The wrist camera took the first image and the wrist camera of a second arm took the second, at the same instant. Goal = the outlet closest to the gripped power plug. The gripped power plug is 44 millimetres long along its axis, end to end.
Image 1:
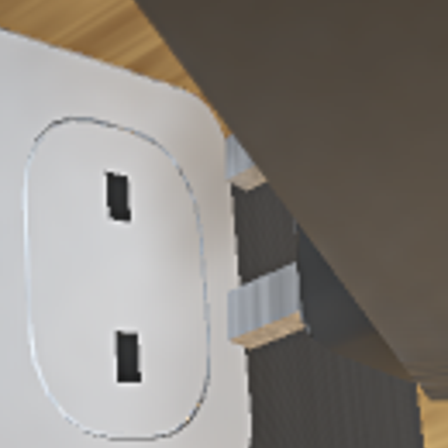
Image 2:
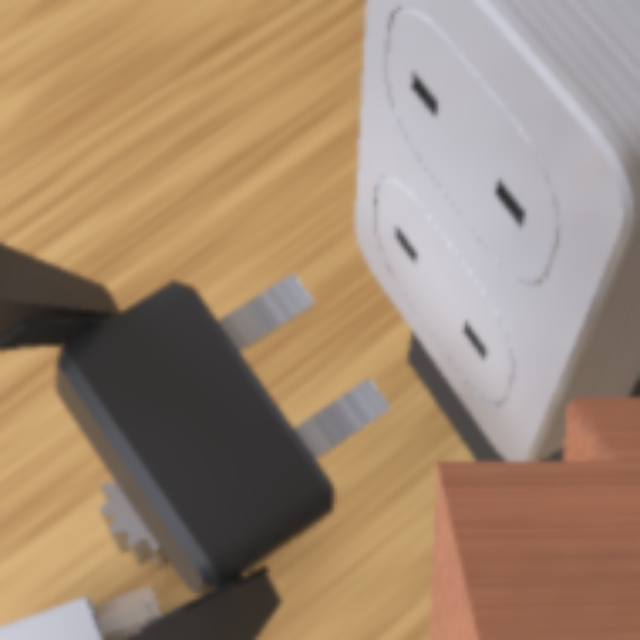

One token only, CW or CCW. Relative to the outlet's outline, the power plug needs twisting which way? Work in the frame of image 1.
CCW
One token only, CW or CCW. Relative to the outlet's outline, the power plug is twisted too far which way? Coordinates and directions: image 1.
CW
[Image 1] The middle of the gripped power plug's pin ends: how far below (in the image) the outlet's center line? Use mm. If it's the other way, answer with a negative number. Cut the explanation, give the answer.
-0.5
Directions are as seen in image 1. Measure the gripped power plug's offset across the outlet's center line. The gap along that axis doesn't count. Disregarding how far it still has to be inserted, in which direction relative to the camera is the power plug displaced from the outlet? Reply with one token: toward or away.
toward
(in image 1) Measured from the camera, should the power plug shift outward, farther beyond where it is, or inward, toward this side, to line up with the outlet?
Outward
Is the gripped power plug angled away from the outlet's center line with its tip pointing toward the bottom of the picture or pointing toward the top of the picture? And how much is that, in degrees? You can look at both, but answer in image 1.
down, 7°
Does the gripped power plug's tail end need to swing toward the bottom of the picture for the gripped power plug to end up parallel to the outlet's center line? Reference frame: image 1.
yes
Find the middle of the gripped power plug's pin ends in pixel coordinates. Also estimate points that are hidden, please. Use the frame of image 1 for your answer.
[234, 241]
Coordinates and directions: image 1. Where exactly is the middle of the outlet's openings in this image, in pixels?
[123, 275]
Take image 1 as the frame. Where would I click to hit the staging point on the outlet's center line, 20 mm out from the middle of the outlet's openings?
[239, 243]
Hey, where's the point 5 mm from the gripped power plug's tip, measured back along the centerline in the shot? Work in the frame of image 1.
[263, 227]
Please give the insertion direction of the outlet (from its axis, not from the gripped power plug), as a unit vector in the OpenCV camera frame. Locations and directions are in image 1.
[-0.84, 0.25, 0.48]
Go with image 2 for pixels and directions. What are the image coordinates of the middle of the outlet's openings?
[440, 292]
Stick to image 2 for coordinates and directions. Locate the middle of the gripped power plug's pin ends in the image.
[340, 342]
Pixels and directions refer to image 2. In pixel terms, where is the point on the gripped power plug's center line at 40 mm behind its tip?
[144, 469]
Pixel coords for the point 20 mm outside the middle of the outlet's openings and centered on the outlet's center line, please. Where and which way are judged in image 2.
[342, 345]
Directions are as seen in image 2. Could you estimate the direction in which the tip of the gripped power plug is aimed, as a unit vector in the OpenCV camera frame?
[0.81, -0.49, 0.32]
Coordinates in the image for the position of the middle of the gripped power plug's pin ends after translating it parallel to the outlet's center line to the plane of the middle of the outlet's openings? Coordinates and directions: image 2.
[441, 287]
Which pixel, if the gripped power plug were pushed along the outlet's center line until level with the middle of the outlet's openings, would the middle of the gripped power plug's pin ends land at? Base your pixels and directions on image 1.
[114, 274]
